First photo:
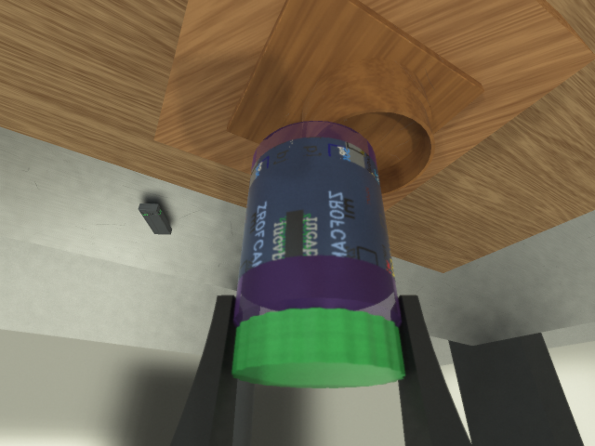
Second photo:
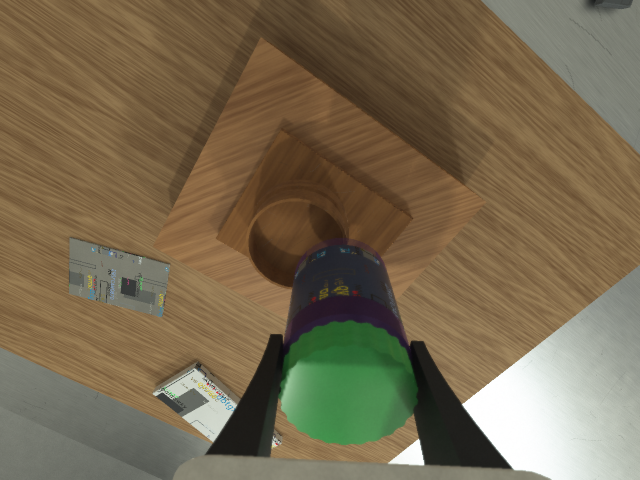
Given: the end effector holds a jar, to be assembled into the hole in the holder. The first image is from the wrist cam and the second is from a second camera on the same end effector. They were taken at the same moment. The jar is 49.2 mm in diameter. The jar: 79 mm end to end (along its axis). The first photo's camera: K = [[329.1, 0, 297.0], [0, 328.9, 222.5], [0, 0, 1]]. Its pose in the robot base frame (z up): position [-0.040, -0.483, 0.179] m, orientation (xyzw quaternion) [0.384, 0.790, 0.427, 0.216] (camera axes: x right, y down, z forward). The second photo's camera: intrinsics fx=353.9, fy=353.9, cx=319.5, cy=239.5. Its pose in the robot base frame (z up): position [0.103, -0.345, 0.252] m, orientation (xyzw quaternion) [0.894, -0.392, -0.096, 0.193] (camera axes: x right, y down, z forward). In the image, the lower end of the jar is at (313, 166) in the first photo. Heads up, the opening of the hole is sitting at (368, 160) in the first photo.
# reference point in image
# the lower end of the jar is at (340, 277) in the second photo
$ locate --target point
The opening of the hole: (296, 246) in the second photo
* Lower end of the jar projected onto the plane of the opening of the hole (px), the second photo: (339, 266)
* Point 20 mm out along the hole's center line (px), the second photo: (293, 264)
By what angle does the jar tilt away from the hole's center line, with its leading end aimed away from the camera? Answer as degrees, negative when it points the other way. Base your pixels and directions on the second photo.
0
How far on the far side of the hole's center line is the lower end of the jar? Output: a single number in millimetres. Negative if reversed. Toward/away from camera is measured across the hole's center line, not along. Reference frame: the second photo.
10.8
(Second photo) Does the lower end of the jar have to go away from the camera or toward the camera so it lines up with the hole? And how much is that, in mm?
10.8 mm toward
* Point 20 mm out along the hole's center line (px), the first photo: (373, 196)
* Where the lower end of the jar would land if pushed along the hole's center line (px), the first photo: (313, 143)
